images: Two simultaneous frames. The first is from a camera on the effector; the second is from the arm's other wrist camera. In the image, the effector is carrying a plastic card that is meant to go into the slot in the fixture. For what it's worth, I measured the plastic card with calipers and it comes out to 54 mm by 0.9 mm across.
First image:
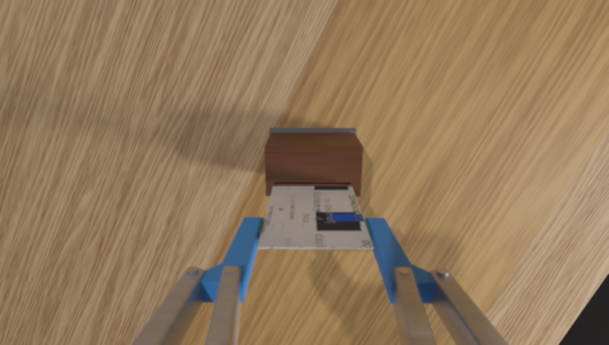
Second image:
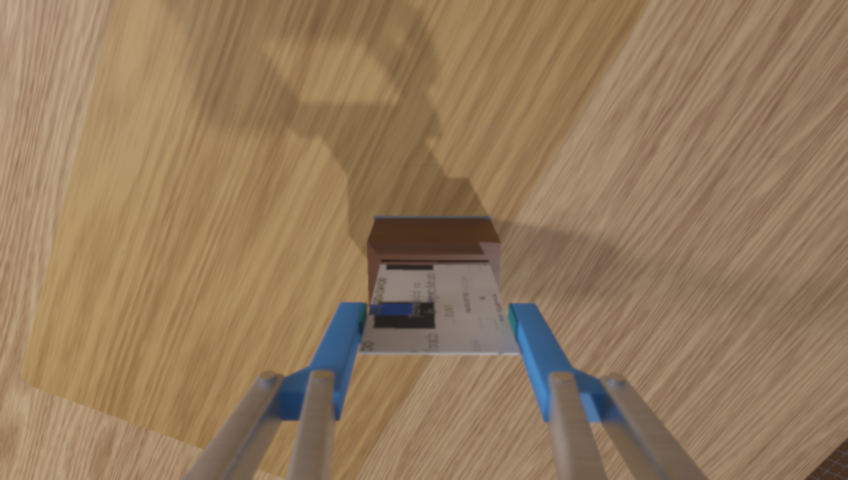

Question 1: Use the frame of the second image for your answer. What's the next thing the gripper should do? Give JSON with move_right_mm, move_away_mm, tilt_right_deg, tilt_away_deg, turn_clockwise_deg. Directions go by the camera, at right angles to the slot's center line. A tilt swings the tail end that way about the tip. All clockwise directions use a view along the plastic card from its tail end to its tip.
{"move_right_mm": -0.1, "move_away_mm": 0.1, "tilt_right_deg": 0, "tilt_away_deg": 0, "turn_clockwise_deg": 0}
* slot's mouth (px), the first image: (312, 183)
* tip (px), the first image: (312, 186)
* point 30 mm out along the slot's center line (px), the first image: (313, 198)
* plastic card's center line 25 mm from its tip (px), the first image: (313, 200)
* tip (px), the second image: (435, 265)
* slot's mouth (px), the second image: (434, 261)
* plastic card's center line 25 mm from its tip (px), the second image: (436, 284)
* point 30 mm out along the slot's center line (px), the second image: (435, 283)
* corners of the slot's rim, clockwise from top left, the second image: (383, 259), (486, 260), (486, 262), (383, 261)
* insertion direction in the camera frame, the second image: [0.01, -0.30, 0.96]
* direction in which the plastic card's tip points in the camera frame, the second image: [0.01, -0.30, 0.95]
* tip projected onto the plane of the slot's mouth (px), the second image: (435, 260)
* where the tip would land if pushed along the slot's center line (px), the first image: (312, 183)
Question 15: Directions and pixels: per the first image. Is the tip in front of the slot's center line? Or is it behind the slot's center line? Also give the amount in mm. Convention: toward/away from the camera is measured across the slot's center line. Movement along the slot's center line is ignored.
behind, 0.1 mm
